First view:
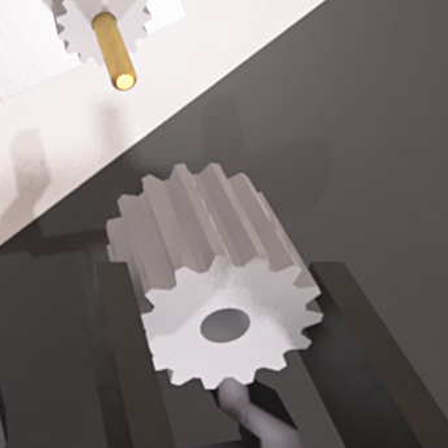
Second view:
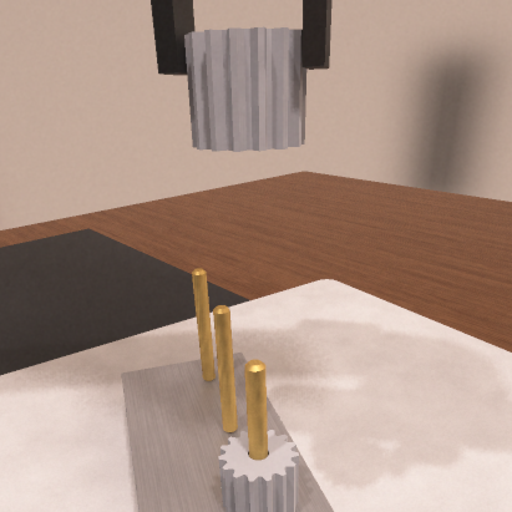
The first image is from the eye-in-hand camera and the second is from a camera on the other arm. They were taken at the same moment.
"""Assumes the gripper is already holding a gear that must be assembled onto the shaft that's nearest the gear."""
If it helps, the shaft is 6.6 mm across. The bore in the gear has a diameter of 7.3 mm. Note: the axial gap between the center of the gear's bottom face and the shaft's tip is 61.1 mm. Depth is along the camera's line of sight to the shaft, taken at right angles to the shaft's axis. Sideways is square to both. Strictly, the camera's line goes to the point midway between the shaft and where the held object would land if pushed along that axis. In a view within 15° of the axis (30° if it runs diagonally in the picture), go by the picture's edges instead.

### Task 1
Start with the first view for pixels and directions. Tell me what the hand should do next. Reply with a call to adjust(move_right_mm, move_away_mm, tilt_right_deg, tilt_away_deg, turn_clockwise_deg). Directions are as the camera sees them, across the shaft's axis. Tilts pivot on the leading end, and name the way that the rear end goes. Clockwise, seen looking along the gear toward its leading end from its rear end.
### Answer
adjust(-1.2, 3.0, -1, 1, 0)
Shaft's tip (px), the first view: (125, 81)
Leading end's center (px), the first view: (185, 228)
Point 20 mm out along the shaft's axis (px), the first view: (140, 123)
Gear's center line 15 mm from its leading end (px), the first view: (209, 288)
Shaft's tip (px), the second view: (254, 362)
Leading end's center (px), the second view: (248, 145)
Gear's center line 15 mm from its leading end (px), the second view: (247, 75)
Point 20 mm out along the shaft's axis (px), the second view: (252, 302)
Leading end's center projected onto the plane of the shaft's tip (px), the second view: (256, 357)
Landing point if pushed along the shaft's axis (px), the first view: (126, 70)
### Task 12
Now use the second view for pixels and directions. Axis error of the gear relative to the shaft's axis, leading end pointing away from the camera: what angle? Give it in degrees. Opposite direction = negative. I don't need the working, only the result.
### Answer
-1.3
